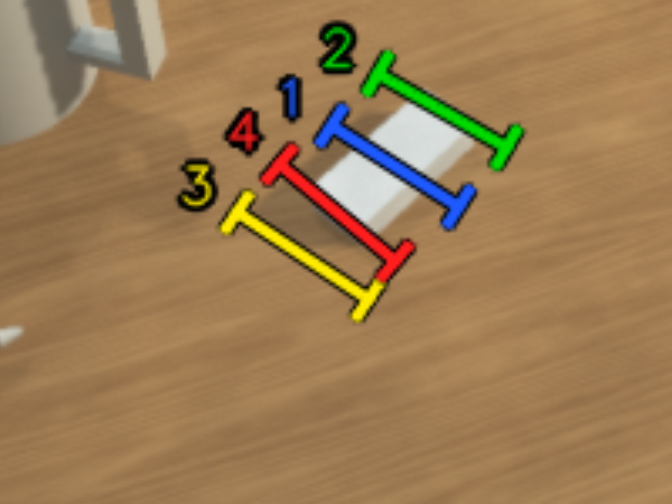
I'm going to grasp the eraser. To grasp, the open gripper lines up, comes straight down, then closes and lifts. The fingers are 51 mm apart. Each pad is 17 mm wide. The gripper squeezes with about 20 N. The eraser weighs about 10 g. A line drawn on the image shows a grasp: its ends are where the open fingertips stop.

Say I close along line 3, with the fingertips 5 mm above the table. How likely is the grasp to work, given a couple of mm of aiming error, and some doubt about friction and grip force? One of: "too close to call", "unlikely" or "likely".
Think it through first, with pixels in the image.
Open fingertips: (237, 212) and (368, 299)
Way in: clear.
Between the pads: nothing. They close 8 mm to the side of it.
Answer: unlikely
